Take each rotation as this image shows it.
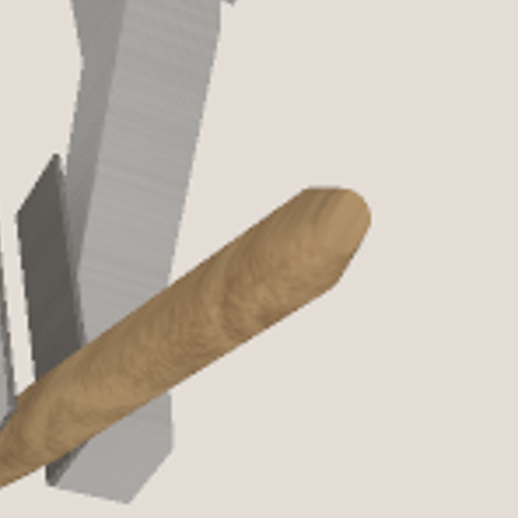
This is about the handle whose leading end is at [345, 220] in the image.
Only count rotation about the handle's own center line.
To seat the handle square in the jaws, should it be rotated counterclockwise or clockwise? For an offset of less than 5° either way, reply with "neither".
counterclockwise
